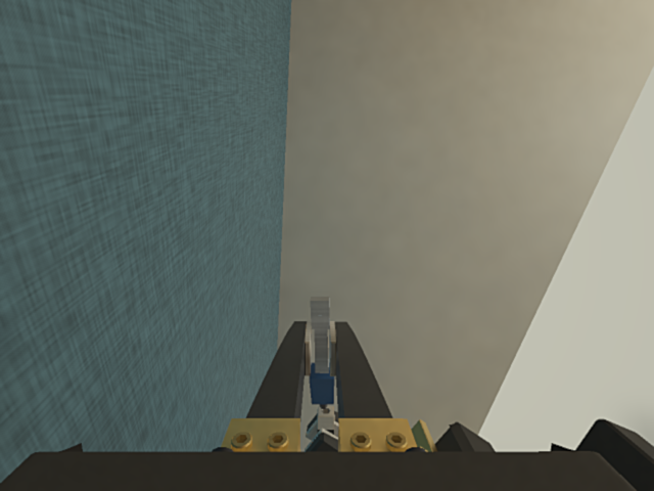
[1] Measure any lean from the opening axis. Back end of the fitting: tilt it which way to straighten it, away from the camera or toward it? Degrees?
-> Away from the camera, 9°

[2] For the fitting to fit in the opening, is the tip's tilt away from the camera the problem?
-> Yes

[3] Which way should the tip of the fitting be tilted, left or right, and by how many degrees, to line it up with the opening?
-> Left, 2 degrees

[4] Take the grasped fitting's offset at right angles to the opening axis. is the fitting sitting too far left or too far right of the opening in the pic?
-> too far left

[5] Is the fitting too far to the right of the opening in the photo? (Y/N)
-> N
